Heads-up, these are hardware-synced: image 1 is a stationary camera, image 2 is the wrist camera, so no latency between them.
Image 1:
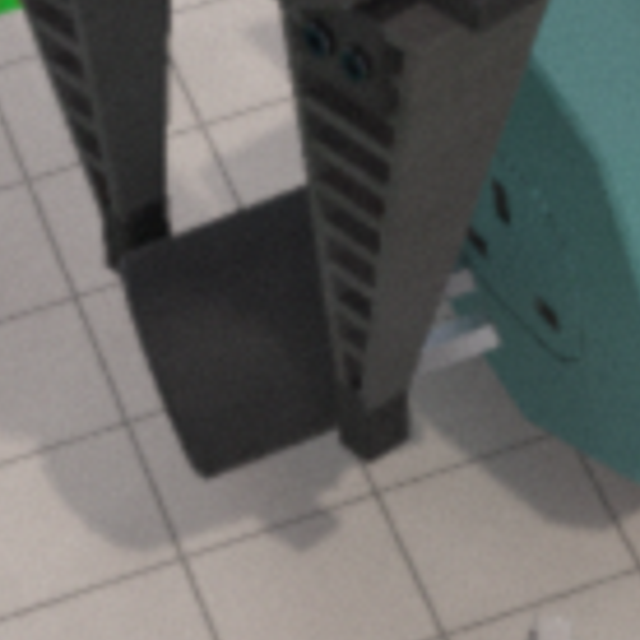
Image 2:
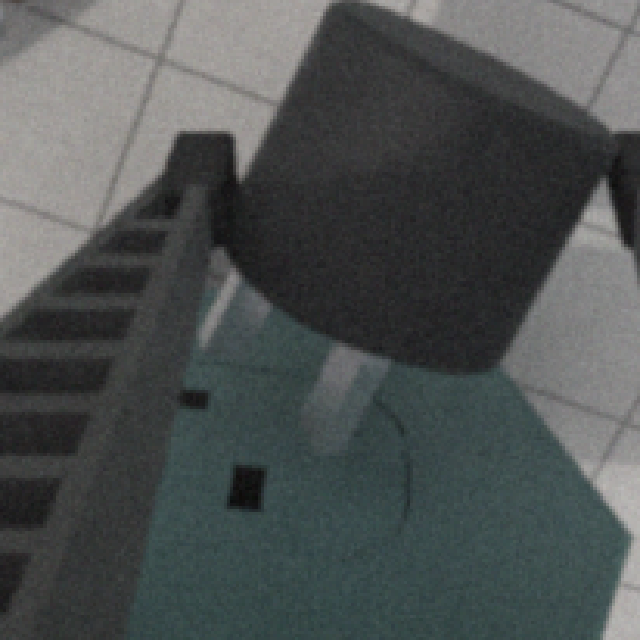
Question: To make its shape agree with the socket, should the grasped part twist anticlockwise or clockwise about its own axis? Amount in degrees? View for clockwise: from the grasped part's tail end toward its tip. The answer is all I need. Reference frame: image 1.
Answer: 19 deg clockwise
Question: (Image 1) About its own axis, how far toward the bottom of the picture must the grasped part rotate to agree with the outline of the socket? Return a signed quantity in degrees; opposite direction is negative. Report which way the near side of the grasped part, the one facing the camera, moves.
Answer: 19
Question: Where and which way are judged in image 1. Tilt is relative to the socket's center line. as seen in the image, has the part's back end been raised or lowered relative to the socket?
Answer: it's been raised.
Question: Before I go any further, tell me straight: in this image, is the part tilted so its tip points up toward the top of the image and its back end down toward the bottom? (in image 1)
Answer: No
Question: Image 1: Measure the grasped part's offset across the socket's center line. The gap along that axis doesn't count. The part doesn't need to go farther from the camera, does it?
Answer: No, it doesn't.
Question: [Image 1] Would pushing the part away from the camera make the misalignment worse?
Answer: Yes
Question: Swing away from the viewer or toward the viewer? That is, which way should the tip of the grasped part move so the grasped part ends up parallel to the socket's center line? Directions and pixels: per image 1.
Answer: Away
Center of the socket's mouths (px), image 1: (505, 235)
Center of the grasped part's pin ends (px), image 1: (464, 249)
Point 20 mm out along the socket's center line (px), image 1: (402, 288)
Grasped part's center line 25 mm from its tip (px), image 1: (324, 304)
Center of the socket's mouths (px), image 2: (253, 450)
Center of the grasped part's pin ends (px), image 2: (302, 406)
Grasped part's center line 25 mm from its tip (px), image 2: (381, 255)
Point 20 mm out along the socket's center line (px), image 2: (275, 327)
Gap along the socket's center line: 5.0 mm
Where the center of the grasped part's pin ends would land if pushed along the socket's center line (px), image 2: (296, 435)
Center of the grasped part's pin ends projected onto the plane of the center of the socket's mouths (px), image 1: (489, 236)
